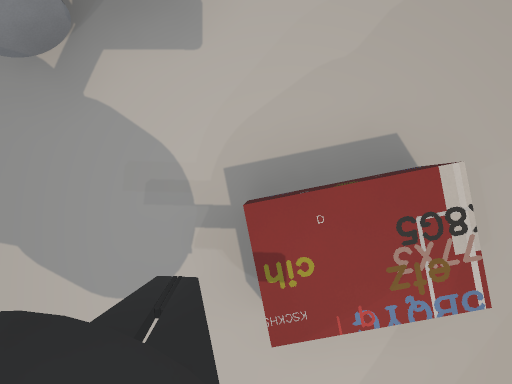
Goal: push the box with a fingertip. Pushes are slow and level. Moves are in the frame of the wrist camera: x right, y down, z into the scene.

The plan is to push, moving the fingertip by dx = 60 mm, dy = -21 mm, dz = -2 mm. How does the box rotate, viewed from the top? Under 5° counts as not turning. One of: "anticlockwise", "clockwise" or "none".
clockwise

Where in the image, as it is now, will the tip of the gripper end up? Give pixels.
(319, 233)

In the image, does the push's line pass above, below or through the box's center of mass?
Above it
